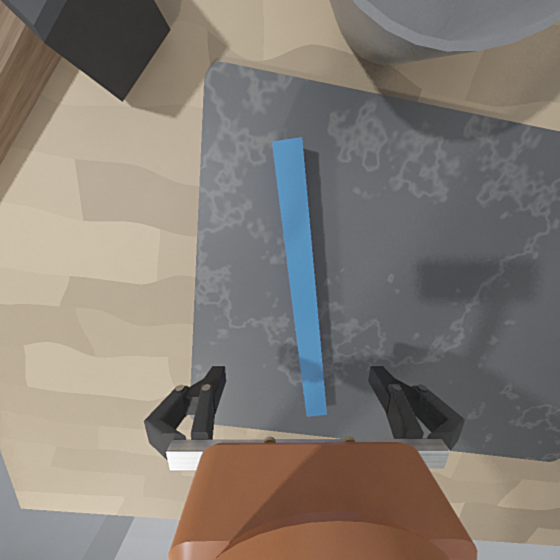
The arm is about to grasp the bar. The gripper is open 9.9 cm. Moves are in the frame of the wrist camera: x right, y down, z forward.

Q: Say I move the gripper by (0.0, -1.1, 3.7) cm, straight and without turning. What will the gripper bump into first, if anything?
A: Nothing
